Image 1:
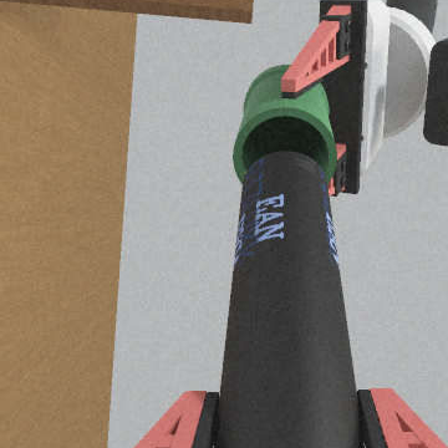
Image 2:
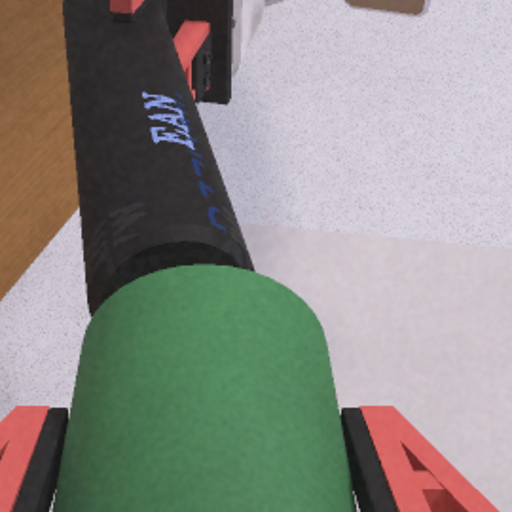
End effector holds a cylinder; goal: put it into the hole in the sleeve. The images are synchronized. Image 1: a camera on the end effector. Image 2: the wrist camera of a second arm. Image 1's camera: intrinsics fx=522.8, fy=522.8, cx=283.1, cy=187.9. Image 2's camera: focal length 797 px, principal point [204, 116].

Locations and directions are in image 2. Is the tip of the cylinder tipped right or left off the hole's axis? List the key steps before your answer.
Tip at [174, 300]
50 mm back along its center line: [137, 130]
If it were straight, that would be at [182, 131]
The difference has a component of 44.7 px left
At about 4.85 px/mm, that's 44.7 / 4.85 = 9.2 mm
Its back end leans asin(9.2 / 50) = 11° that way, so its tip points right
Answer: right
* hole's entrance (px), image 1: [285, 158]
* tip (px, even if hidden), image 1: [285, 185]
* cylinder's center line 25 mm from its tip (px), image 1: [285, 235]
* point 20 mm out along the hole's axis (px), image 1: [284, 181]
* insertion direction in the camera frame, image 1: [0.01, -0.39, 0.92]
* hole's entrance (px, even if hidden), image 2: [204, 359]
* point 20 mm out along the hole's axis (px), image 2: [204, 264]
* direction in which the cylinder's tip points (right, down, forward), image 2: [0.18, 0.50, -0.85]
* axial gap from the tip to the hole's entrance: 11.9 mm
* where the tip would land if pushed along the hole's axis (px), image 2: [171, 359]
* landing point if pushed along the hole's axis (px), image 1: [285, 171]
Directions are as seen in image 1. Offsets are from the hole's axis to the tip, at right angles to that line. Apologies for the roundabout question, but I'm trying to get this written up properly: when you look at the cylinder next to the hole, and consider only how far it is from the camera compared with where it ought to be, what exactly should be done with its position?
Move it closer to the camera
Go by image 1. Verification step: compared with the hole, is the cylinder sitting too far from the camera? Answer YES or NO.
YES
